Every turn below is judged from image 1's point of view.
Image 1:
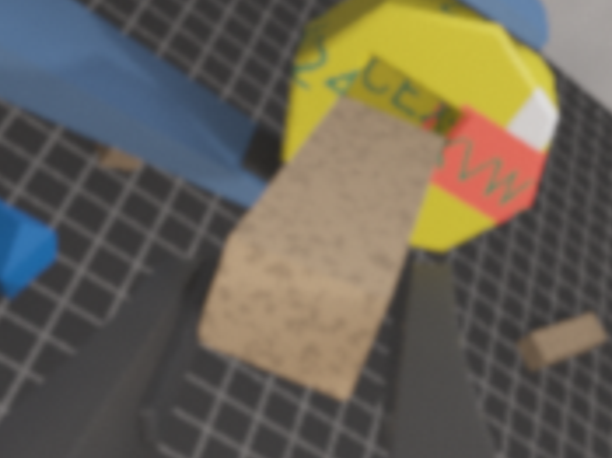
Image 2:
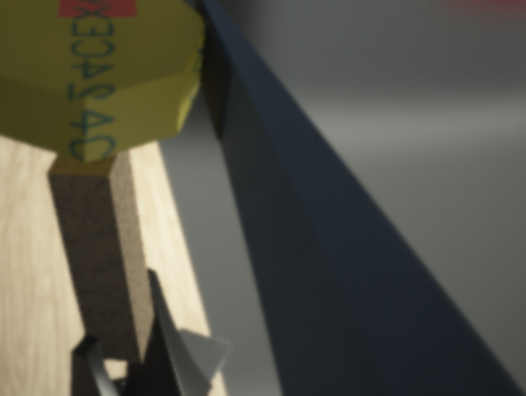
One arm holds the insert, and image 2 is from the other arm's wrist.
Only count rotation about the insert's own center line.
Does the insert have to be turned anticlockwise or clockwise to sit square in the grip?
anticlockwise
